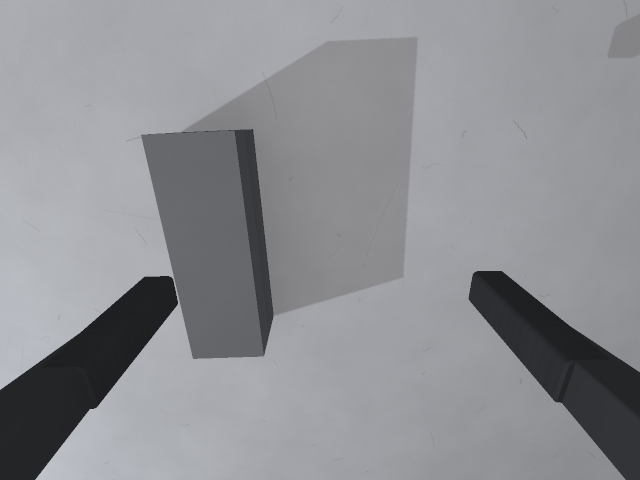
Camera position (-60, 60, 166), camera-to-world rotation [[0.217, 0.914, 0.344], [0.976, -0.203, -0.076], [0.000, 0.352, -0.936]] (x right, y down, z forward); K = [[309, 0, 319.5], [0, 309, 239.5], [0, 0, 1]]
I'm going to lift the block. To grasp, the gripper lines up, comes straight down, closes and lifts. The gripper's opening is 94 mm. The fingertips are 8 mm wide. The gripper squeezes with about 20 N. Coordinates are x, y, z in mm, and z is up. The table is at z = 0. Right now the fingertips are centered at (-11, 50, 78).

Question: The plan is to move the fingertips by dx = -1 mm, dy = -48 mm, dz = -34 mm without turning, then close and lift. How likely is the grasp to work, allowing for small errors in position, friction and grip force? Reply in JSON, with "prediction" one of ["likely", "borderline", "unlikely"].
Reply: {"prediction": "unlikely"}

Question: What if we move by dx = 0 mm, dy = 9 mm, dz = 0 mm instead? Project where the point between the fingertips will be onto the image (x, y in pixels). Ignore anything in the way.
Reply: (351, 282)

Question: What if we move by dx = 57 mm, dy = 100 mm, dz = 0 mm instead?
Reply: (628, 372)
